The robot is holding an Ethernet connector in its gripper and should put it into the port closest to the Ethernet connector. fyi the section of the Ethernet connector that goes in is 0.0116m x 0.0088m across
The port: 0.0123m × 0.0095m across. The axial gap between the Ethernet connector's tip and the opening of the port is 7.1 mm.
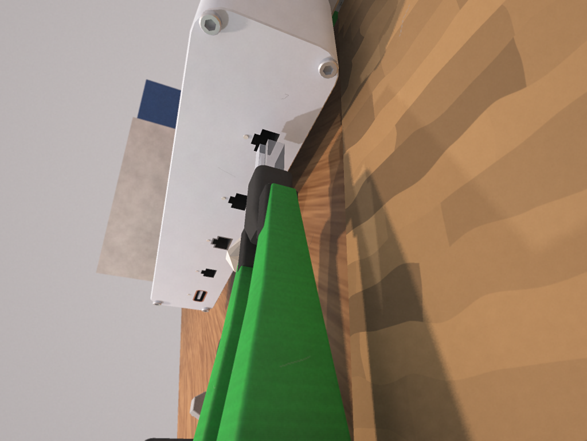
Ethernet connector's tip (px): (271, 151)
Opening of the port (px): (266, 142)
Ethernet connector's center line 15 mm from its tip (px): (270, 180)
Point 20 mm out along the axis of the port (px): (264, 179)
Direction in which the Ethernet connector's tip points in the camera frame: [0.00, -0.81, 0.58]
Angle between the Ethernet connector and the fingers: 0°
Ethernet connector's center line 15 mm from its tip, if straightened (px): (270, 180)
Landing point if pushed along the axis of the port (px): (272, 139)
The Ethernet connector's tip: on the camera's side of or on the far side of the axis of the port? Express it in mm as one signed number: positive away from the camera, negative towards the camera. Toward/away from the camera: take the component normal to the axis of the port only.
-2.0
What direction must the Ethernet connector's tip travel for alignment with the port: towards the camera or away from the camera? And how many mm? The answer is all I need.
Away, 2.0 mm
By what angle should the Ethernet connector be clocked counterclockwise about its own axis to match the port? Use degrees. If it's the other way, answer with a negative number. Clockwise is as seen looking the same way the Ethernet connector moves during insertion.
0
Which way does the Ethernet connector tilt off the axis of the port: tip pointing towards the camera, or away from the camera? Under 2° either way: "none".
none
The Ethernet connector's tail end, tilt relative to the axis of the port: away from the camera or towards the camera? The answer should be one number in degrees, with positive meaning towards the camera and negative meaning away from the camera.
0
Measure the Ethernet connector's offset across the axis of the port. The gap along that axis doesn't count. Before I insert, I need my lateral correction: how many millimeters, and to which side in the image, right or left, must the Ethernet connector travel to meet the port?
2.3 mm, left
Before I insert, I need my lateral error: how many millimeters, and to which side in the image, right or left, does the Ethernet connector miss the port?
2.3 mm, right
